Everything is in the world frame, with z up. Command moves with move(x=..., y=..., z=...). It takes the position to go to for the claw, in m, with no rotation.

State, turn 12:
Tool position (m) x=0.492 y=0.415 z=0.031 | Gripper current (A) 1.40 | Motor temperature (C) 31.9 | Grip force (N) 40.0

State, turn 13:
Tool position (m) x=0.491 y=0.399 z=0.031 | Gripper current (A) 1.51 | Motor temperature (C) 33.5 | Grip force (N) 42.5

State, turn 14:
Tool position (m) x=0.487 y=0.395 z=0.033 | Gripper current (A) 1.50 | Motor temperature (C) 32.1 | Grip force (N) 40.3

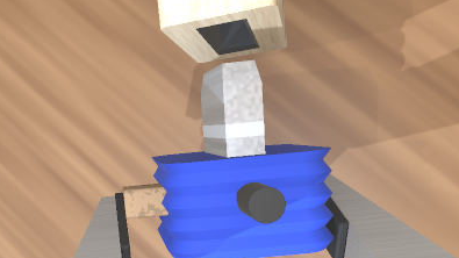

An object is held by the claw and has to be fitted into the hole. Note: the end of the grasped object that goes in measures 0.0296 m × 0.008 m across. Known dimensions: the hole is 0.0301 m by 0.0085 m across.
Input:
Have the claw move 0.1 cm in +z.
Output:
move(x=0.487, y=0.395, z=0.034)
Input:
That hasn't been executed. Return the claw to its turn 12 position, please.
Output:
move(x=0.492, y=0.415, z=0.031)
